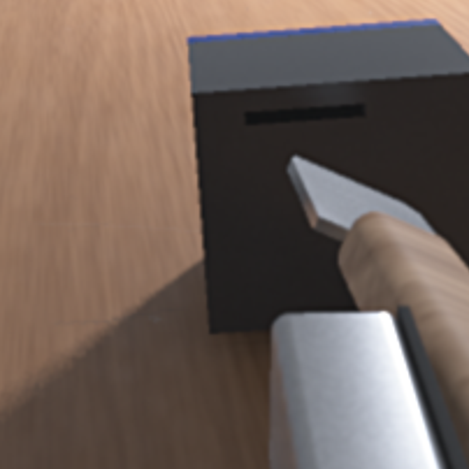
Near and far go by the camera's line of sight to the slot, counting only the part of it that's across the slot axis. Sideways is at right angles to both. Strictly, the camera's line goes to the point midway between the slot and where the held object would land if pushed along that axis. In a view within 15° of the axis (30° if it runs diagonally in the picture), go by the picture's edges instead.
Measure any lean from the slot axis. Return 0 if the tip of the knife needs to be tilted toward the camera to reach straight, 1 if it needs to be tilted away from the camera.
0
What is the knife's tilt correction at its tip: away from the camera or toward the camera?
The tip needs 8° toward the camera.
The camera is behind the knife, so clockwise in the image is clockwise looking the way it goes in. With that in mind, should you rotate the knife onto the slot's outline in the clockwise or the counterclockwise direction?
Rotate it in the counterclockwise direction.
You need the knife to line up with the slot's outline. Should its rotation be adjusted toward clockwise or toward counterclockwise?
It should be adjusted toward counterclockwise.
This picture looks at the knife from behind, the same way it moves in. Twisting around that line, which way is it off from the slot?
Clockwise.
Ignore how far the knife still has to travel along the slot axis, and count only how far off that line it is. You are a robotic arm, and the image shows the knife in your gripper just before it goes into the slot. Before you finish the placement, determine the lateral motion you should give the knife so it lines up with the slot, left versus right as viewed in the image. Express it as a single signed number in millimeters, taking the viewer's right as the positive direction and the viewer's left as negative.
-3.1 mm
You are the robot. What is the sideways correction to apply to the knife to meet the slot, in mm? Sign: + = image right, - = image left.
-3.1 mm
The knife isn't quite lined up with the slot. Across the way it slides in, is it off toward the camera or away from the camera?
away
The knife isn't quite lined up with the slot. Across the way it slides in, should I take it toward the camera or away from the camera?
toward
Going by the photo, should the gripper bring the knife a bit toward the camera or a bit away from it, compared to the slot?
A bit toward the camera, 4.4 mm.
